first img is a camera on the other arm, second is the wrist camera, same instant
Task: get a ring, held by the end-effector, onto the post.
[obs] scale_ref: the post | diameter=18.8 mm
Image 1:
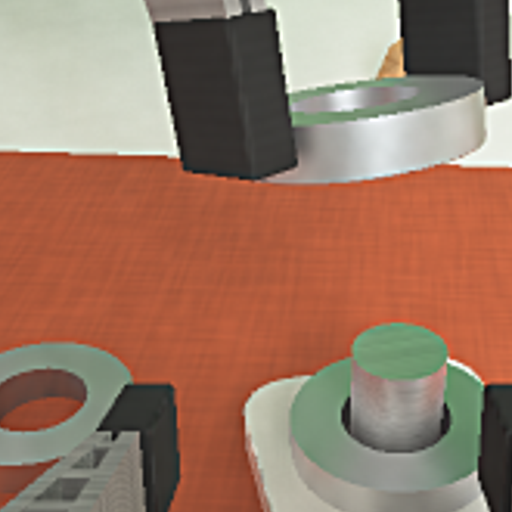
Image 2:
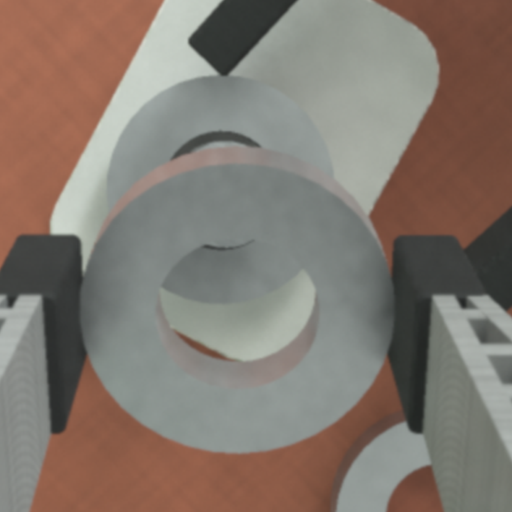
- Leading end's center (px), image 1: (360,152)
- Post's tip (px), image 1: (400,350)
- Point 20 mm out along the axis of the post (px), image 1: (405,261)
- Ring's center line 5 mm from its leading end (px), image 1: (357,122)
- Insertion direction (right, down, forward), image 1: [-0.01, 0.76, 0.65]
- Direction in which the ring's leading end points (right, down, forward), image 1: [0.13, 0.88, 0.46]
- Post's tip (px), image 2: (226,194)
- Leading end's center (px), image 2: (237,291)
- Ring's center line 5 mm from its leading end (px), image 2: (237,304)
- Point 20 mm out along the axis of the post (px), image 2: (232,200)
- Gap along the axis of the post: 36.5 mm
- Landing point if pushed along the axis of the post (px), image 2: (224,264)
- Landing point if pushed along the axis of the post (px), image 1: (356,323)

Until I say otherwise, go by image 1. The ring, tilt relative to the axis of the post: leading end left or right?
Right

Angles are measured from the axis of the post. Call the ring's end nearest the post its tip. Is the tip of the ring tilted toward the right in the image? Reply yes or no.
yes

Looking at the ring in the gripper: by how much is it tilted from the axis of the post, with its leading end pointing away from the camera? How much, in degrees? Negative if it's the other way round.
-13

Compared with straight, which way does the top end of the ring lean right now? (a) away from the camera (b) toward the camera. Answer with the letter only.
a

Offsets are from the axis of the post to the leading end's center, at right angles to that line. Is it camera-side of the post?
No.

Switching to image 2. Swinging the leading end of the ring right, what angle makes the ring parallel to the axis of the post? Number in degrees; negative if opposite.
-4
